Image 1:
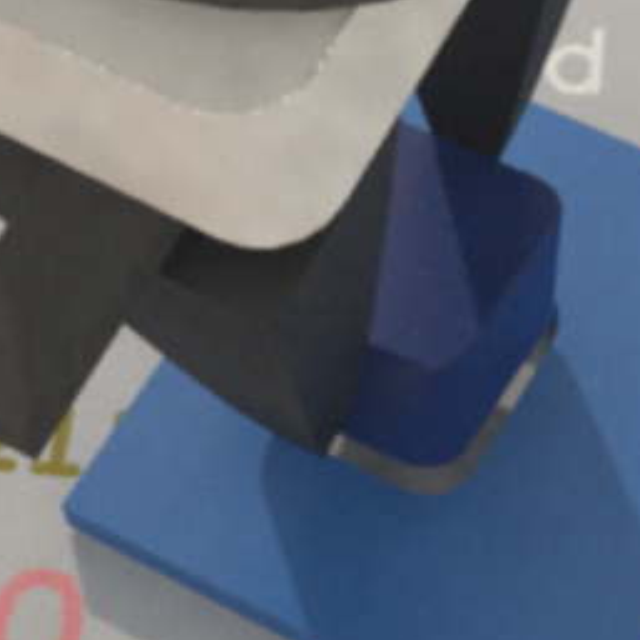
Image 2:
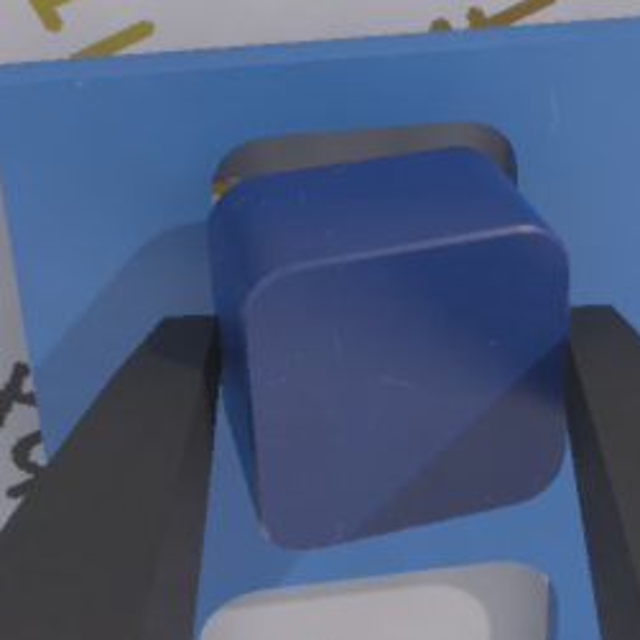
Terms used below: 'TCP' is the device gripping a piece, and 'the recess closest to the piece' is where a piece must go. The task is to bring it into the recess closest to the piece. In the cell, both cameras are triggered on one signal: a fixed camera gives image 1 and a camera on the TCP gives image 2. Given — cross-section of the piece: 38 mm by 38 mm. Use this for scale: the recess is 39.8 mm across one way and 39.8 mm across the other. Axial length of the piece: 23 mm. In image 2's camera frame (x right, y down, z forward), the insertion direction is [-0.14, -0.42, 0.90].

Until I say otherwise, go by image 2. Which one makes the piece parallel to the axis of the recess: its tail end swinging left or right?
left
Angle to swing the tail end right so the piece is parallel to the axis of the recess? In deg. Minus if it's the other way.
-9
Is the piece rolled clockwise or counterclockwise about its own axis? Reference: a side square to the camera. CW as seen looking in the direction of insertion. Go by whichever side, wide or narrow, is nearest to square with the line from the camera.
clockwise
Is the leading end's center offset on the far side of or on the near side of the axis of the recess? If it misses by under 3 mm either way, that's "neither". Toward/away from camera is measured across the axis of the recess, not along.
neither
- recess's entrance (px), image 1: (395, 347)
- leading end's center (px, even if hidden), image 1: (392, 337)
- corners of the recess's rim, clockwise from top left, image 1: (346, 195), (577, 299), (449, 512), (211, 395)
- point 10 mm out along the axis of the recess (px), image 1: (394, 312)
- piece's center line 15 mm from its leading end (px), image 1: (392, 270)
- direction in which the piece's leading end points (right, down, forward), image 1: [0.01, 0.61, 0.79]
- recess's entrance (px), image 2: (369, 263)
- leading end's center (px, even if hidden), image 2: (361, 293)
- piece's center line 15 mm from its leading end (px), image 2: (393, 355)
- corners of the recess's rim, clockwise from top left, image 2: (206, 141), (518, 115), (513, 371), (229, 401)
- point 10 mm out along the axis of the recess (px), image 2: (379, 304)
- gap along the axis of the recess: 6.1 mm
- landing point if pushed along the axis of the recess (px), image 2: (355, 268)
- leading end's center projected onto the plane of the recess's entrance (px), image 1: (393, 358)
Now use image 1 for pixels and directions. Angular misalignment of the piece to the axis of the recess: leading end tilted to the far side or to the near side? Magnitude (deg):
8° to the near side
